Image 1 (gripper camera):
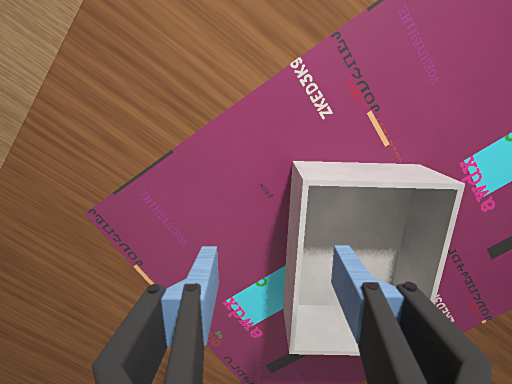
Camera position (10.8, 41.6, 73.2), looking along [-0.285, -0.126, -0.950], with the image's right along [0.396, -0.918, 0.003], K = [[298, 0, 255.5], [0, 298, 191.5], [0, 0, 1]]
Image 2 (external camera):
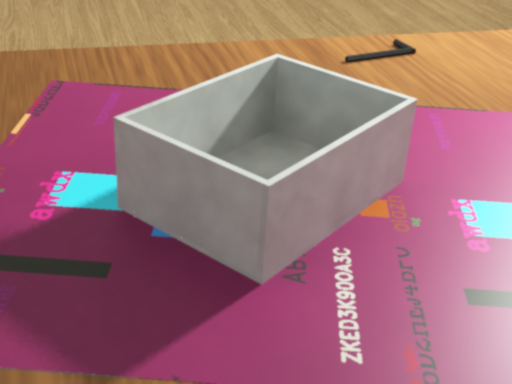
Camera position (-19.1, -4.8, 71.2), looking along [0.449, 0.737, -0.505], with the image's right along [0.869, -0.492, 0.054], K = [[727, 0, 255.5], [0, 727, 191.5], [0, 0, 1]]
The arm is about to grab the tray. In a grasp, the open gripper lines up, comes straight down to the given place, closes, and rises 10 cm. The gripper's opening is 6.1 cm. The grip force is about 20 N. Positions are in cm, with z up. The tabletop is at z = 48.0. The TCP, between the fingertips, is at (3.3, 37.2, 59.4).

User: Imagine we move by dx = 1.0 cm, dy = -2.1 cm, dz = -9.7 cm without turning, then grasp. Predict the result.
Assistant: It's held firmly, and lifts cleanly.

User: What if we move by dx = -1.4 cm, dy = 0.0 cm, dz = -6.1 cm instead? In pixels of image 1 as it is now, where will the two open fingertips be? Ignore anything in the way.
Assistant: (221, 235) and (303, 234)

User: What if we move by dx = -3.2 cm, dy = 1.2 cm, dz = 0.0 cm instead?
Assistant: (177, 303) and (286, 302)

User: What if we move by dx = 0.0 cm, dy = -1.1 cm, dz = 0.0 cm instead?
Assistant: (237, 272) and (350, 271)

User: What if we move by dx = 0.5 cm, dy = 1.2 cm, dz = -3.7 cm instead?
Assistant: (209, 221) and (304, 220)
